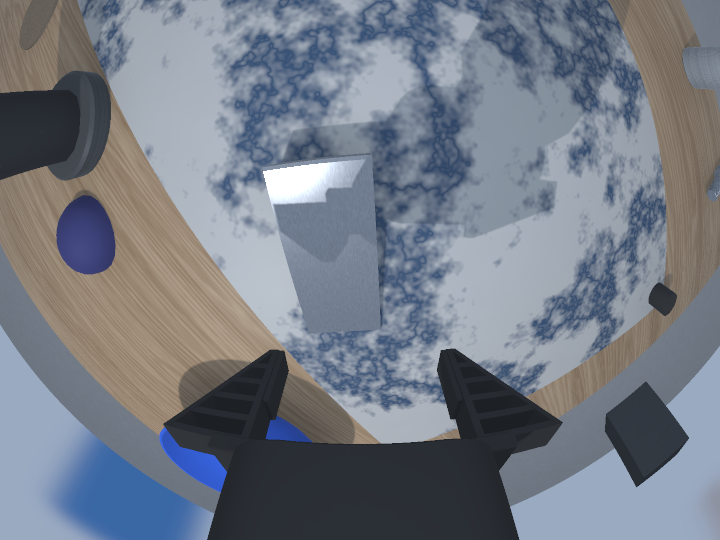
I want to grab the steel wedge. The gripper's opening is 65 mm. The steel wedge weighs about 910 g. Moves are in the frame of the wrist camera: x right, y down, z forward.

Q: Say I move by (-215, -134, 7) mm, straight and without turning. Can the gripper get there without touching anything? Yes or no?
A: Yes

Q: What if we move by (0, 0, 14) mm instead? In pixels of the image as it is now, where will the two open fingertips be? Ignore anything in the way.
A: (294, 351) and (430, 350)

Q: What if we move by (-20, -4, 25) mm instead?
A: (261, 336) and (387, 338)

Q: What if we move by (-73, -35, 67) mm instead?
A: (211, 275) and (299, 275)

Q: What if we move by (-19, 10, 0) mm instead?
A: (247, 378) and (393, 383)

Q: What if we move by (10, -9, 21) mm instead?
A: (315, 331) and (446, 329)

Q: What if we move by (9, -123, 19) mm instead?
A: (317, 111) and (438, 113)

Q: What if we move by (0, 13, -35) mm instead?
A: (265, 427) and (461, 426)

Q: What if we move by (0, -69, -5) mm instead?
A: (283, 196) and (442, 195)
